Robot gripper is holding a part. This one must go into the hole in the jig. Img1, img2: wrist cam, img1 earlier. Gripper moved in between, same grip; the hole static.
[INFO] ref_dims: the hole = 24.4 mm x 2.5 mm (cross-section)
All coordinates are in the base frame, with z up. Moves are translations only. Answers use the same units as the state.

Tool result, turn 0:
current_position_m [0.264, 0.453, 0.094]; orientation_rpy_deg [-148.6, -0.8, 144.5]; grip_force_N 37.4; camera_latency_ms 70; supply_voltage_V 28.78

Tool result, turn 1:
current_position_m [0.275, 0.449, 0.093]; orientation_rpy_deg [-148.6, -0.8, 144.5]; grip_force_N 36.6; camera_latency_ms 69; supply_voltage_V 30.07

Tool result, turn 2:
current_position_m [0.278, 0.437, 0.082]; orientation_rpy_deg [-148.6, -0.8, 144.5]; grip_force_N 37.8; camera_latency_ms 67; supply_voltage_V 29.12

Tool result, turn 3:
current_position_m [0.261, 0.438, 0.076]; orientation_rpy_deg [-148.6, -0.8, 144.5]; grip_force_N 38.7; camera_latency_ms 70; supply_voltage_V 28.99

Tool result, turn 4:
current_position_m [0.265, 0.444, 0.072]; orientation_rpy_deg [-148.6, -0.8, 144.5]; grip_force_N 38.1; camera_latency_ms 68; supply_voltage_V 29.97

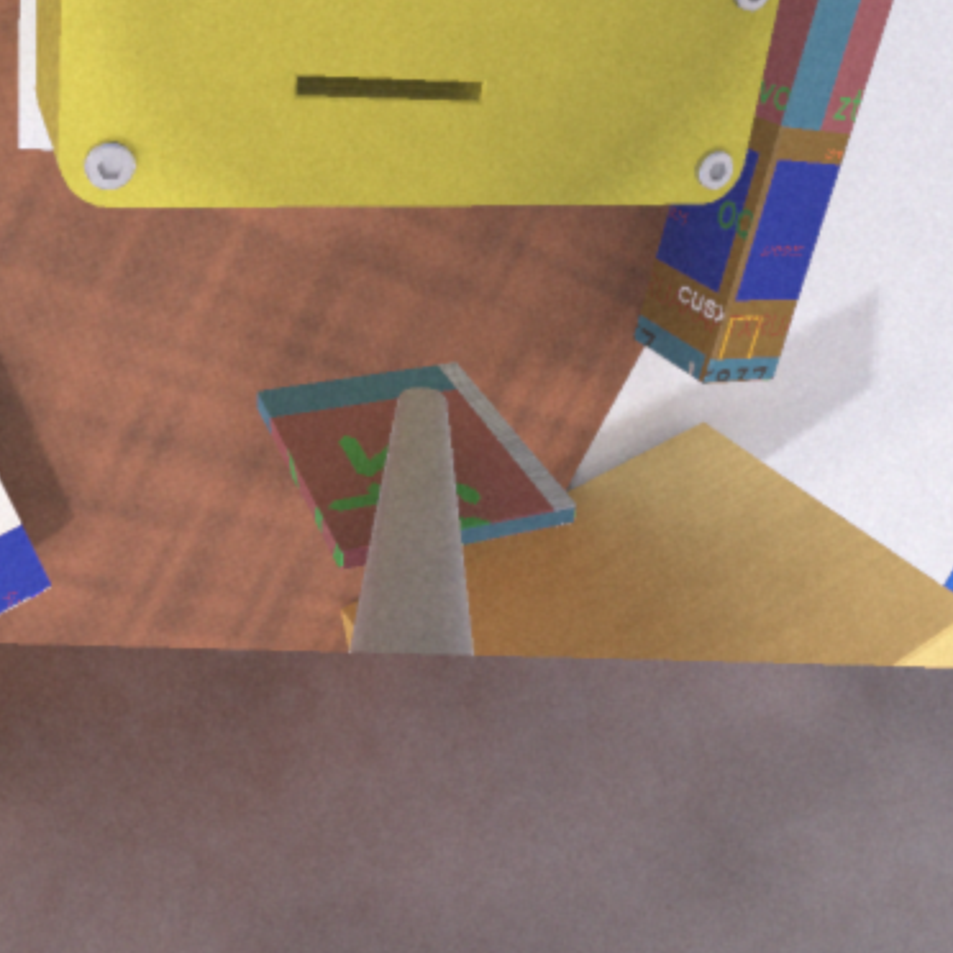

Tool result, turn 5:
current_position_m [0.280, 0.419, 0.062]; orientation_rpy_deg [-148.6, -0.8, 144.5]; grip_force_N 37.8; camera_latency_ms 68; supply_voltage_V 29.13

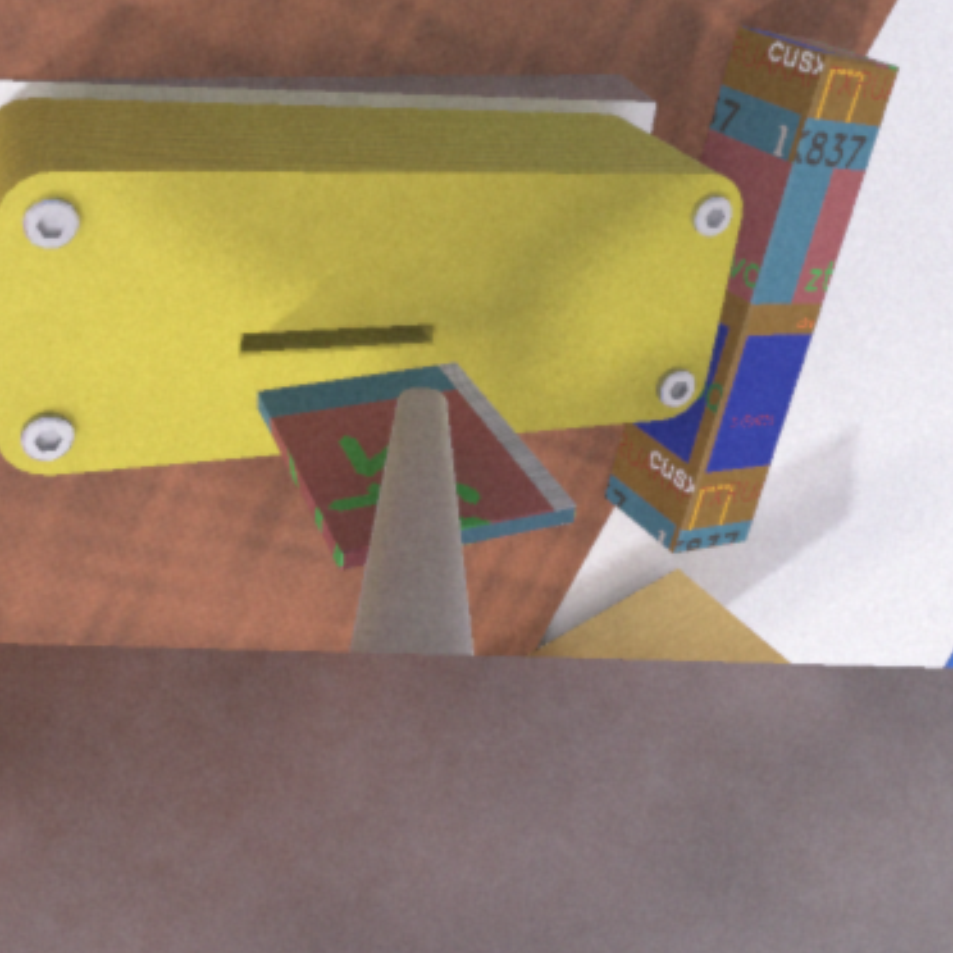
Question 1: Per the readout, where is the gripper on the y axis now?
0.419 m
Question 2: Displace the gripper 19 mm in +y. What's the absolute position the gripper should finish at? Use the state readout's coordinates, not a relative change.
[0.280, 0.438, 0.062]
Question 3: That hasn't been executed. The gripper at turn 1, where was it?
[0.275, 0.449, 0.093]
